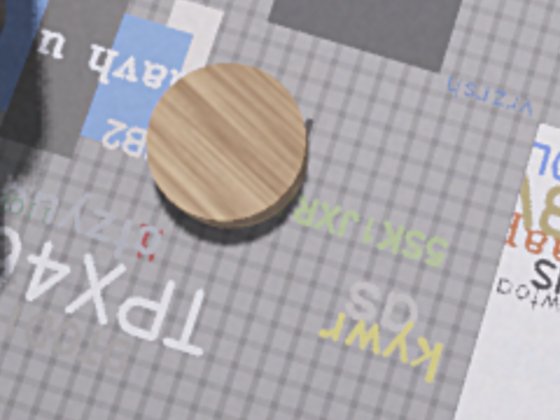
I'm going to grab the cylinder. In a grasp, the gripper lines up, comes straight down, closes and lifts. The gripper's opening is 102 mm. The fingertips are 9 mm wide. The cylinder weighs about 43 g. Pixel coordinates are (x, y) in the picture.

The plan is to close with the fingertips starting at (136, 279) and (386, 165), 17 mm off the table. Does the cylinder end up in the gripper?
No.
